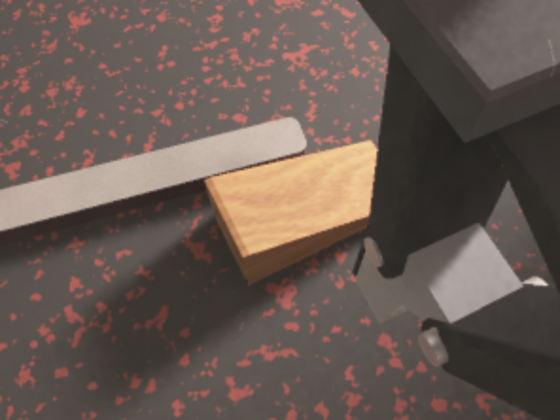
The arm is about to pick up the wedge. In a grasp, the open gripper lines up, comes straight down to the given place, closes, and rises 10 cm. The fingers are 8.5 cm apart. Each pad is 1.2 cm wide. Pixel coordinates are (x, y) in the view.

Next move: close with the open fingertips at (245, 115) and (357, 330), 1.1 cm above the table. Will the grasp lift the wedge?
Yes
